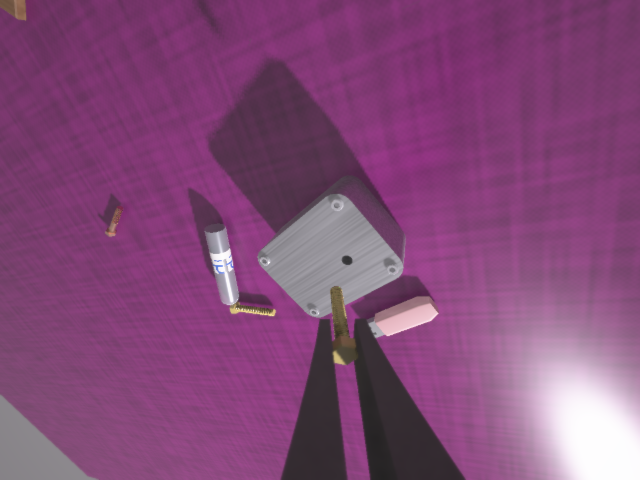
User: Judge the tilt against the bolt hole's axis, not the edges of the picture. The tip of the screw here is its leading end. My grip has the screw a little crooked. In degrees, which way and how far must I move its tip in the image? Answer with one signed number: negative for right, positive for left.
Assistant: -16°
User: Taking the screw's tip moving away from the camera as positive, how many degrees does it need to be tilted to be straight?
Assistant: -9°
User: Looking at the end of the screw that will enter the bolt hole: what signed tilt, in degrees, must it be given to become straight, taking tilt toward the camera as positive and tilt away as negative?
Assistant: 9°
